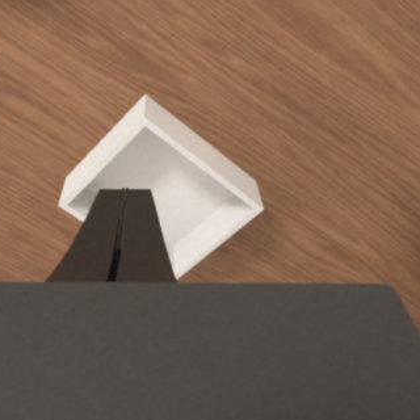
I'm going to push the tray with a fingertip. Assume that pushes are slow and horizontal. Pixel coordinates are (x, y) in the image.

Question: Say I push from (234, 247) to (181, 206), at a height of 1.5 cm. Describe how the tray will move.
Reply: It slides along with almost no turn.
